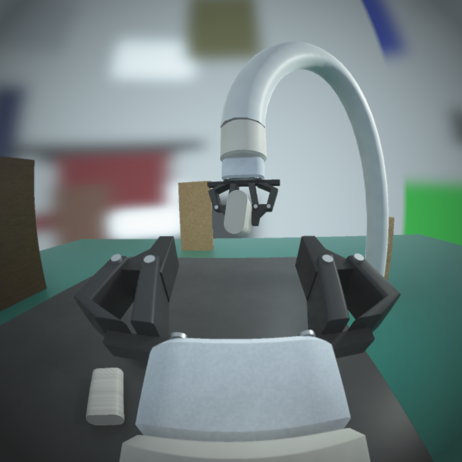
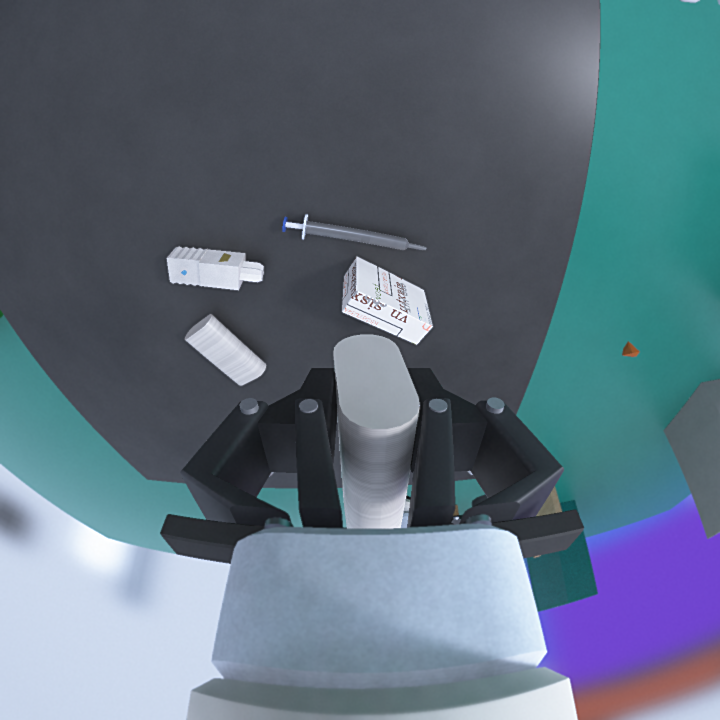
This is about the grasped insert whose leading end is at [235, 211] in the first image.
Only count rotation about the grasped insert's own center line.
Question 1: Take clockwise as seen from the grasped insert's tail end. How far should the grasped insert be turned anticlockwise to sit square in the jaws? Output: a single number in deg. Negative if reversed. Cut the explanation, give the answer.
-7.3

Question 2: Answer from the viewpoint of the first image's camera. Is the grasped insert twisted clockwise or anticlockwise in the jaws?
Clockwise

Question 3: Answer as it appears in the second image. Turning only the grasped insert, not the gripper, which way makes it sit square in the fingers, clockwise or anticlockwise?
Clockwise

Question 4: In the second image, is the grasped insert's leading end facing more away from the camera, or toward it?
Away

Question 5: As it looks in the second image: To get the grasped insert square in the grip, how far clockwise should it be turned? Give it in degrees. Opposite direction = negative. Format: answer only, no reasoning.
7.3

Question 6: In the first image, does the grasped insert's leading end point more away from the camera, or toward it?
Toward
